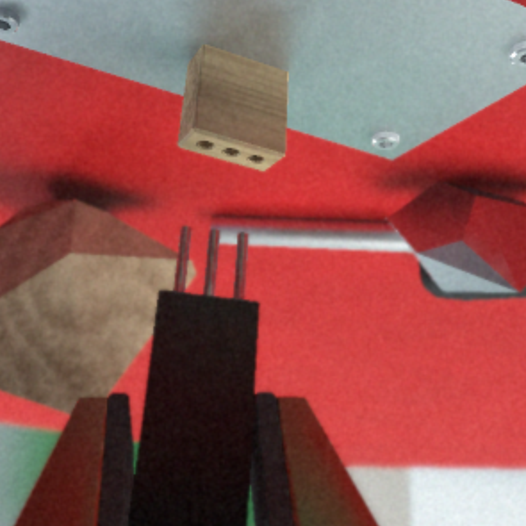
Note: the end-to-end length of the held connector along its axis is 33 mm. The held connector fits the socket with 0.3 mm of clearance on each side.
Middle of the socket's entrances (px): (230,152)
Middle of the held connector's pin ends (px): (214,230)
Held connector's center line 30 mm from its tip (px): (188,515)
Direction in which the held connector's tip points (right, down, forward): [0.12, -0.86, 0.49]
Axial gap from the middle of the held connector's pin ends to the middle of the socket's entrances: 9.6 mm
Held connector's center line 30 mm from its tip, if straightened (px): (188,515)
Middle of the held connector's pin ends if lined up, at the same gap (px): (224,224)
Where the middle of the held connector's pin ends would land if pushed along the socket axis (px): (221,160)
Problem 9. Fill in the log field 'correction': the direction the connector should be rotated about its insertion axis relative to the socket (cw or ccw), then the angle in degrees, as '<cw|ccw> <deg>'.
cw 22
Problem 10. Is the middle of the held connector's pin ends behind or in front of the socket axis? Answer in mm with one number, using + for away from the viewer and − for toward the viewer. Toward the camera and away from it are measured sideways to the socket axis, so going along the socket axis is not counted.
2.6
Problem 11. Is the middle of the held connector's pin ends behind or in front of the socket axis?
Behind
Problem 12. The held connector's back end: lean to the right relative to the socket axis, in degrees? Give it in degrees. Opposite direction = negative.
0
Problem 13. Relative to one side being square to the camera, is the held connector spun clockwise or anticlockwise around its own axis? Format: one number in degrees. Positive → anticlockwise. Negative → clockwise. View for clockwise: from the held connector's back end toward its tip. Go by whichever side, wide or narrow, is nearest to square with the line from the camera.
-1
